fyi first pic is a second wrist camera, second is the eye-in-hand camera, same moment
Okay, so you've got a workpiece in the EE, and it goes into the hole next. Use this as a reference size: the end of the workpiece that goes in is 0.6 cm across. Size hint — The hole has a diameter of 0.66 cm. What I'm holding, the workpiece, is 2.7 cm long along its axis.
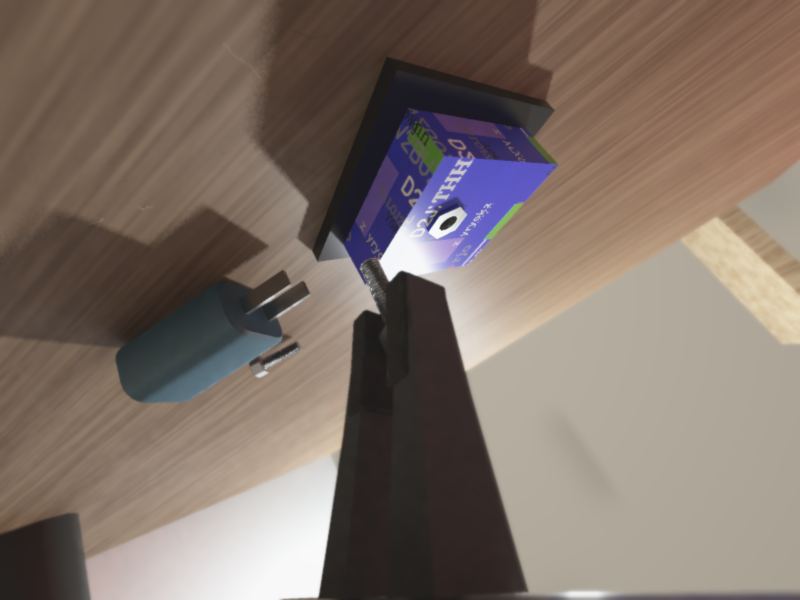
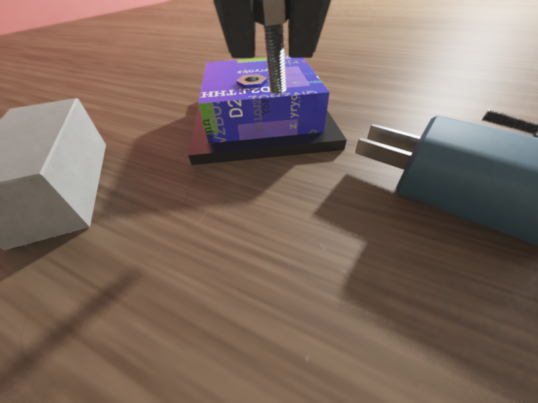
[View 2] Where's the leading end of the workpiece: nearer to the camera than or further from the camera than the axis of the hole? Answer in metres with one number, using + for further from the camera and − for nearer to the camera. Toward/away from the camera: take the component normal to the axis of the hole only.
-0.0285
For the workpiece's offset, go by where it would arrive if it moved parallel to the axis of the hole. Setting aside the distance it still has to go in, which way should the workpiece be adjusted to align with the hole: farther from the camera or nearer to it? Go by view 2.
Farther
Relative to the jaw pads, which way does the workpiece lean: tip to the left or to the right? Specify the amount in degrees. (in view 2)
Right, 5°
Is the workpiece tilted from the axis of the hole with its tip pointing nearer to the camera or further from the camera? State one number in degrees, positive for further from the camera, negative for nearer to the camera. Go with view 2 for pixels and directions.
9
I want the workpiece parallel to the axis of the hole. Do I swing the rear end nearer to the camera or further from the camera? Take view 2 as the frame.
Further
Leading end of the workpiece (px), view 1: (370, 264)
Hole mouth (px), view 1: (448, 223)
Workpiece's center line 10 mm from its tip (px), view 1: (383, 292)
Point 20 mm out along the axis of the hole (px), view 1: (483, 273)
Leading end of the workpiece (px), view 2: (277, 90)
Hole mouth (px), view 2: (251, 79)
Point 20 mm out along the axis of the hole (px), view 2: (247, 24)
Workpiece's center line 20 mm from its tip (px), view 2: (273, 23)
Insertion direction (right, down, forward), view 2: [0.03, 0.70, 0.72]
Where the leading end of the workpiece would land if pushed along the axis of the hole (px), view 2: (277, 105)
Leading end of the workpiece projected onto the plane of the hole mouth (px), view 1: (361, 249)
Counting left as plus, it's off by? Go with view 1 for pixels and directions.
25.5 mm
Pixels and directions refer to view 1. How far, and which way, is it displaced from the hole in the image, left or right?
25.5 mm left
